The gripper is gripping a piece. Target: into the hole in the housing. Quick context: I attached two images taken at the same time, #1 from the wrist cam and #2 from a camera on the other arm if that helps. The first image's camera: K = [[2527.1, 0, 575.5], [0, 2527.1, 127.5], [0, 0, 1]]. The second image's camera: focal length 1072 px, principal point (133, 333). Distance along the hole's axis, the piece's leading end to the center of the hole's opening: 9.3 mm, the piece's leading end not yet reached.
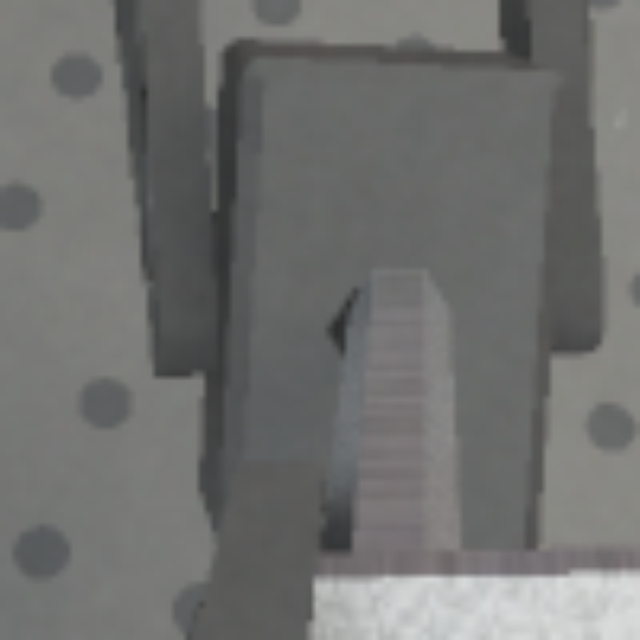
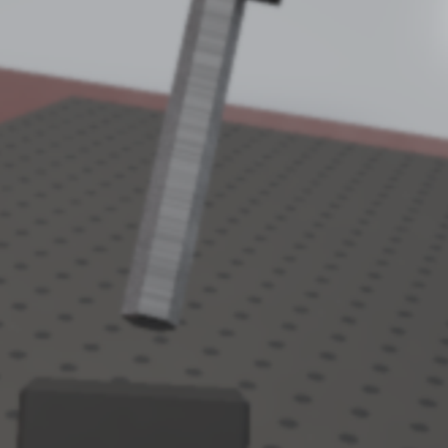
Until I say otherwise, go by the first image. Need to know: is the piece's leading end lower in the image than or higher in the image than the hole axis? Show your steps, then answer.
Tip at (399, 309), hole at (376, 331)
Gap along the axis ≈ 9.3 mm
Pushed straight in, it lands at (381, 289)
Its miss has a component of 41.8 px toward the top of the picture
Scale that way ≈ 12.0 px/mm
Offset = 41.8 / 12.0 = 3.5 mm
So: Higher
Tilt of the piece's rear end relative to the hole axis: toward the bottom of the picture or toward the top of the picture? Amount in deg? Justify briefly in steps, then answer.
Tip at (399, 309)
50 mm back along its center line: (392, 515)
If it were straight, that would be at (529, 458)
The difference has a component of 52.5 px toward the bottom of the picture
At about 16.5 px/mm, that's 52.5 / 16.5 = 3.2 mm
Its rear end leans asin(3.2 / 50) = 4° that way, so its tip points toward the top of the picture
So: 4° down
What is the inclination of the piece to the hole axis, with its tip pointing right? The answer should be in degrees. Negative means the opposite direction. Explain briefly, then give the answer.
Tip at (399, 309)
50 mm back along its center line: (392, 515)
If it were straight, that would be at (529, 458)
The difference has a component of 135.1 px left
At about 16.65 px/mm, that's 135.1 / 16.65 = 8.1 mm
Its rear end leans asin(8.1 / 50) = 9° that way, so its tip points right
So: 9
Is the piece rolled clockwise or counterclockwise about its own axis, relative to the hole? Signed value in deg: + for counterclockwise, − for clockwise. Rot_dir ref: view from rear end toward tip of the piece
4
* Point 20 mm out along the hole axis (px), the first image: (415, 381)
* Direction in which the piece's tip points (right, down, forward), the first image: [-0.06, -0.17, 0.98]
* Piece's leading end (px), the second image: (148, 324)
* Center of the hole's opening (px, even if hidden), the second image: (145, 396)
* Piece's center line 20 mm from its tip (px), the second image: (178, 185)
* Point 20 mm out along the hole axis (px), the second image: (153, 251)
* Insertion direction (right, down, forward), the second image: [-0.06, 0.99, -0.13]
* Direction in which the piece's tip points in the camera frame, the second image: [-0.21, 0.96, -0.20]
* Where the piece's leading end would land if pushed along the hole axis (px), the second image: (144, 394)
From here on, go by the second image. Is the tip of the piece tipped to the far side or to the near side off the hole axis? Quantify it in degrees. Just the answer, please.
5° to the near side
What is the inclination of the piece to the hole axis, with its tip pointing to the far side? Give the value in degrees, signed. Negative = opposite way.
-5
